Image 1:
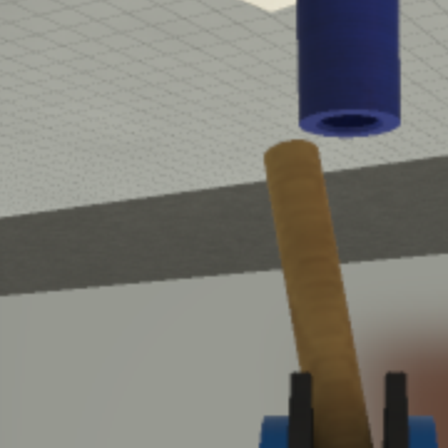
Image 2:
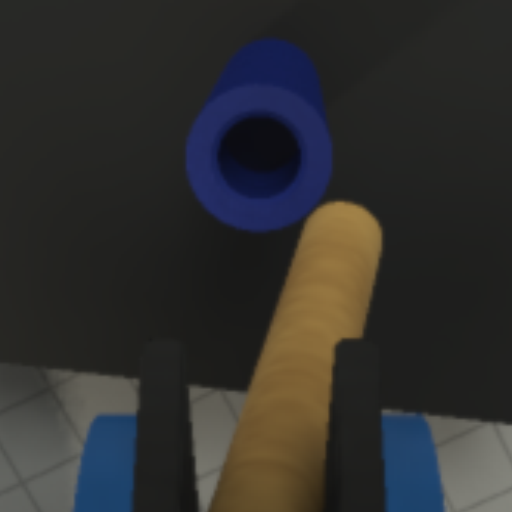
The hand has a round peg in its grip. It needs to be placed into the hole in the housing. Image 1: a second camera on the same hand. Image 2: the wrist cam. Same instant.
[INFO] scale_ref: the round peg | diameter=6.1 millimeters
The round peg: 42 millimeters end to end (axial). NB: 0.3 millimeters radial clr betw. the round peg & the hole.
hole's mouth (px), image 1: [349, 124]
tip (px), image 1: [290, 154]
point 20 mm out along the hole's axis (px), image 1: [353, 301]
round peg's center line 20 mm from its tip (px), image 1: [321, 327]
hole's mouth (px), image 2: [259, 158]
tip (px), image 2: [342, 238]
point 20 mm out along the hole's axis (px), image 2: [251, 205]
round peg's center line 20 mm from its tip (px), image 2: [304, 375]
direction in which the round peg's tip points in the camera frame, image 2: [0.17, -0.49, 0.85]
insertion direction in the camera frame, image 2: [0.02, -0.27, 0.96]
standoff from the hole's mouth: 5 mm
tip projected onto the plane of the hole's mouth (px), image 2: [340, 226]
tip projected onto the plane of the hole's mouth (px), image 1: [289, 111]
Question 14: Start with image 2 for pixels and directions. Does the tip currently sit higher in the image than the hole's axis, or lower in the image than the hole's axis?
lower
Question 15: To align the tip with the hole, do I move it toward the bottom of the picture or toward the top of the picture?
up
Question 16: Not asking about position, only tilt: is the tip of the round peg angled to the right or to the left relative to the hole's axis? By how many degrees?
9° right
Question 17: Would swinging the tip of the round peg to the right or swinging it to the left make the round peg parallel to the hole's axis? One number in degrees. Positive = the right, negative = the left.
-9
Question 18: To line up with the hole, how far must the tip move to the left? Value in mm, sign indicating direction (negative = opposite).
+7
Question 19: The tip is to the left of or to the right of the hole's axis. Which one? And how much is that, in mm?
7 mm right
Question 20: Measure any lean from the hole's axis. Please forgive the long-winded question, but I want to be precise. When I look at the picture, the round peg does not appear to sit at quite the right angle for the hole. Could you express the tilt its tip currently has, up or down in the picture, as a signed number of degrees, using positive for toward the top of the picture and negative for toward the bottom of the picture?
+14°
